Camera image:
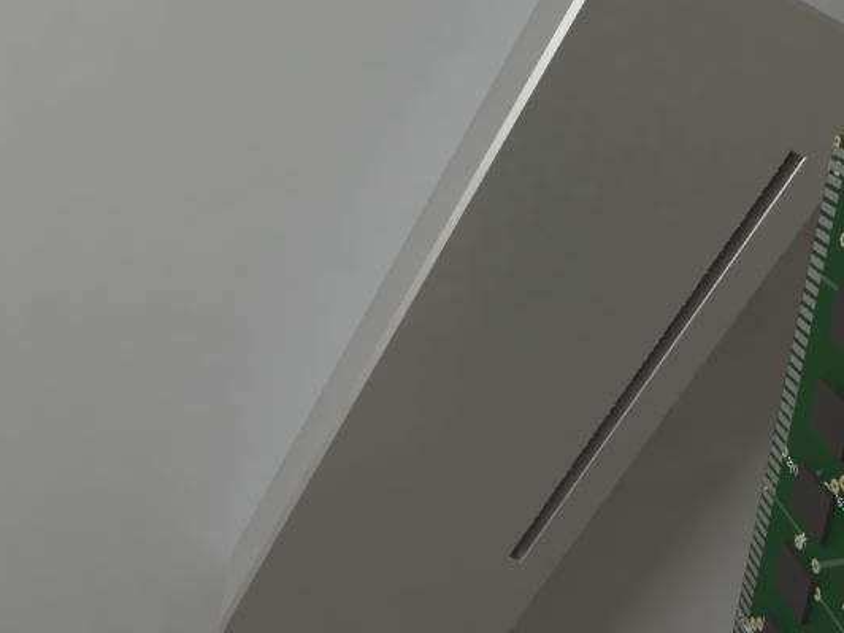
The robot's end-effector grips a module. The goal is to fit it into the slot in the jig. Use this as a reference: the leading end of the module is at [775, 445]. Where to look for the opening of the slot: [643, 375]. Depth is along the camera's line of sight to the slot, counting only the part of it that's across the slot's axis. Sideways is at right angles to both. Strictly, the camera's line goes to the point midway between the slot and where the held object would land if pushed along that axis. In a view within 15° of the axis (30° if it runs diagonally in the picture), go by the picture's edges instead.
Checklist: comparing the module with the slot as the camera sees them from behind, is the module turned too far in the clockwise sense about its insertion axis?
No

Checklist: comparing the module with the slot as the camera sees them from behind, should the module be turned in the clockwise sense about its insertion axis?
Yes

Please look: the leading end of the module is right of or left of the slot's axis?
Right

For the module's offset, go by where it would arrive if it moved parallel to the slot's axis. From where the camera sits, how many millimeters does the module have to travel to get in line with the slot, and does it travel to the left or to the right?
11.4 mm, to the left

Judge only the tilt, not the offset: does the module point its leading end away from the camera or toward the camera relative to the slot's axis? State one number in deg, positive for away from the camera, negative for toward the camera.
0

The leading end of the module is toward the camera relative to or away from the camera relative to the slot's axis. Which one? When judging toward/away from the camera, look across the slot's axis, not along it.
Toward

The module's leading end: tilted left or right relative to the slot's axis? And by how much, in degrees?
0°

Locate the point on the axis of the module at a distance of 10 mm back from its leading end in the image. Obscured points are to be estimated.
[806, 484]

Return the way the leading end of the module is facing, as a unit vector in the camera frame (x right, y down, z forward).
[0.00, -0.37, 0.93]

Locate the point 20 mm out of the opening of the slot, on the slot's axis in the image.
[678, 431]

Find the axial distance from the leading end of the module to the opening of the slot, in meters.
0.0373 m

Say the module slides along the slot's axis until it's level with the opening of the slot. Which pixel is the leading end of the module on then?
[689, 337]
